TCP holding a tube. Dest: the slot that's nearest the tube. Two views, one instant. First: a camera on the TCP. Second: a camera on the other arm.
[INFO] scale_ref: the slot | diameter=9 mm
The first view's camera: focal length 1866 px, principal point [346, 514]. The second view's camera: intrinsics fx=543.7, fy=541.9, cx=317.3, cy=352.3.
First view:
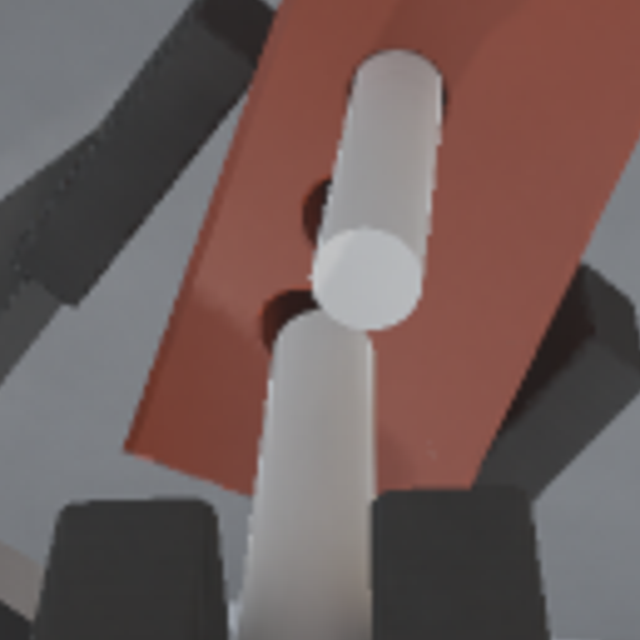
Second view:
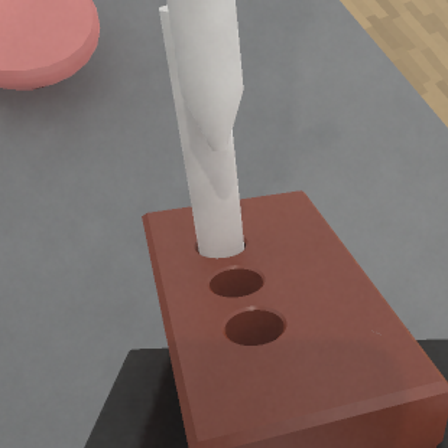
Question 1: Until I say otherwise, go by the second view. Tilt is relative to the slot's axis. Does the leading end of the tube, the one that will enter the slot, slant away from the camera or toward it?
toward
